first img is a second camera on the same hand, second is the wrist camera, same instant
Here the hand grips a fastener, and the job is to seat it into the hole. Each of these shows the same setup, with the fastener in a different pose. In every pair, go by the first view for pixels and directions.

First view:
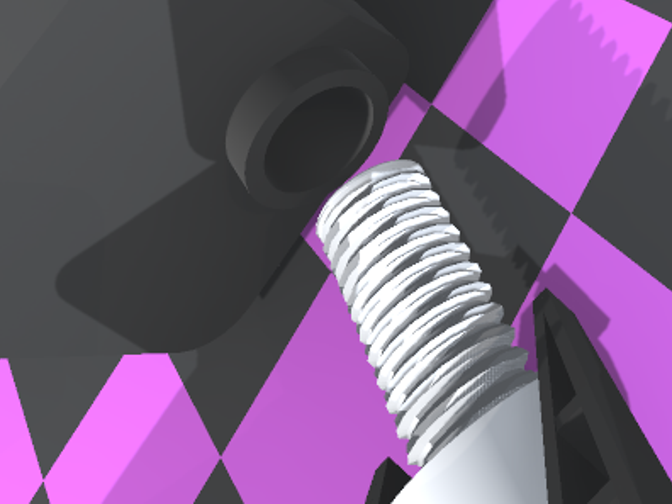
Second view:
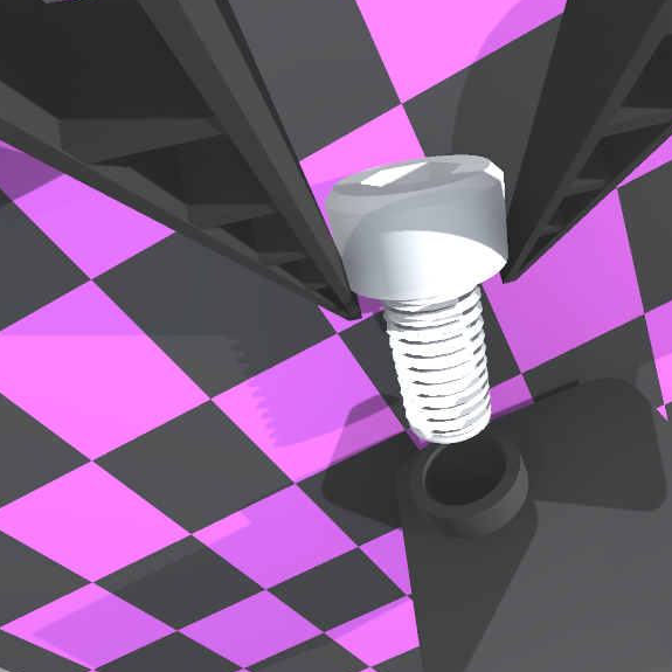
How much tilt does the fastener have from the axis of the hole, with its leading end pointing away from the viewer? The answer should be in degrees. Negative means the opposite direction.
-5
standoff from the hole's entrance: 11.9 mm

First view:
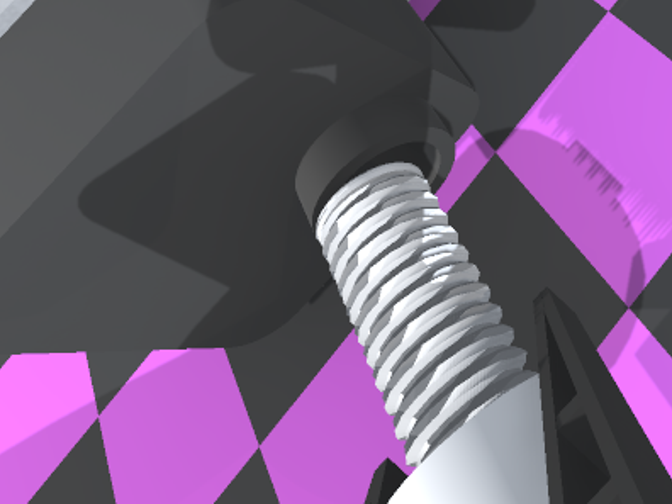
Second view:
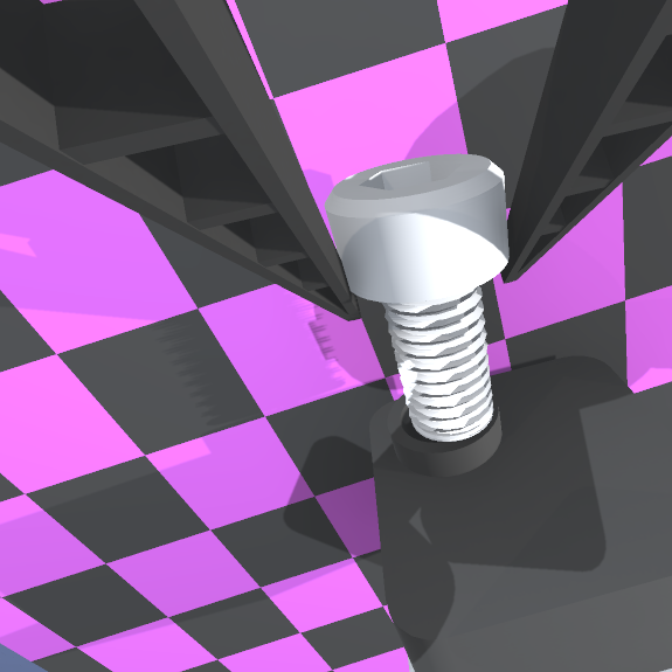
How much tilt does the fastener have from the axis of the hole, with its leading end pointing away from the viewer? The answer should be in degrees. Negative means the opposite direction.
0
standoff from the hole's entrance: 2.1 mm

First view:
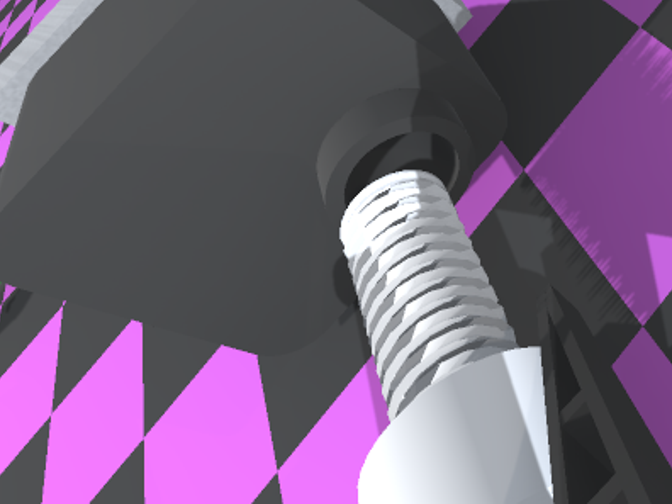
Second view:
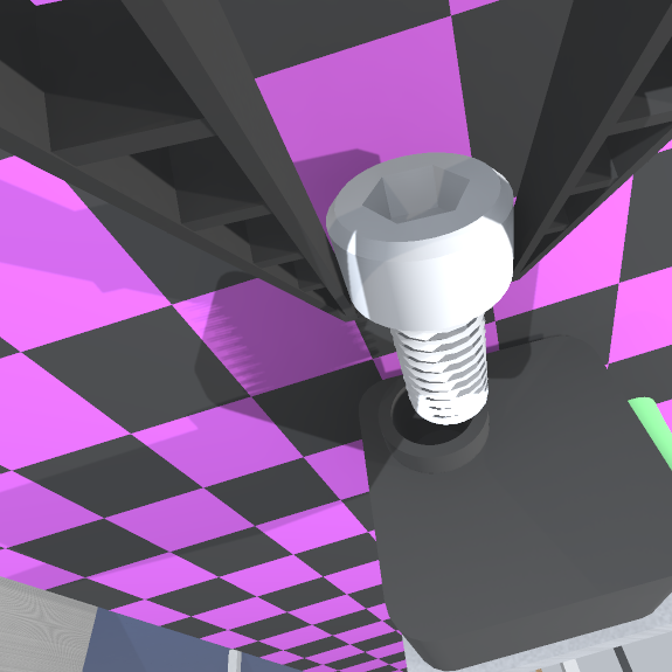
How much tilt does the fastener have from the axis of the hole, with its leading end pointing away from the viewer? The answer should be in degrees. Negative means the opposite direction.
0
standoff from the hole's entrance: 1.8 mm

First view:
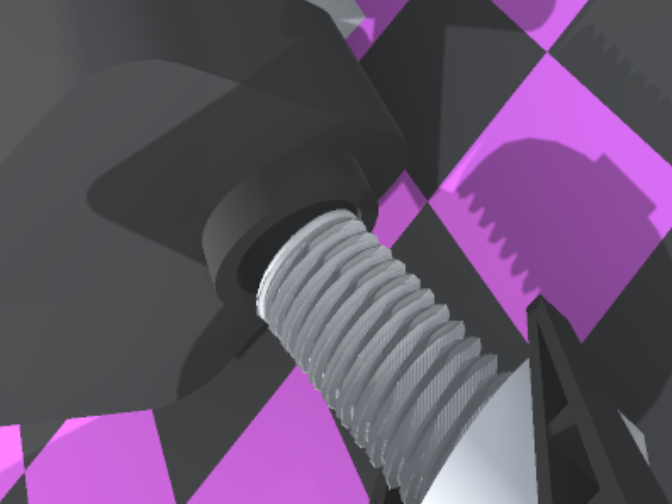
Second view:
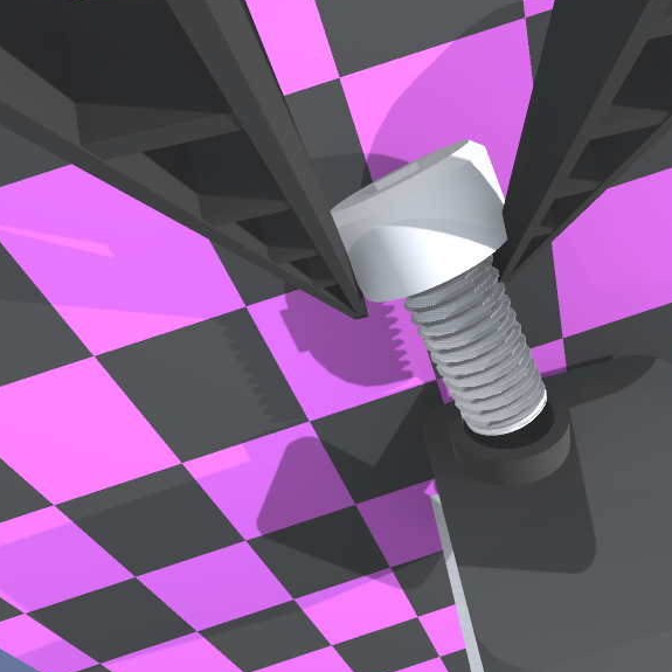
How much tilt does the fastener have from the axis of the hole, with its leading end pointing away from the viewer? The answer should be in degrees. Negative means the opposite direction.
2
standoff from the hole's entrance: 2.6 mm
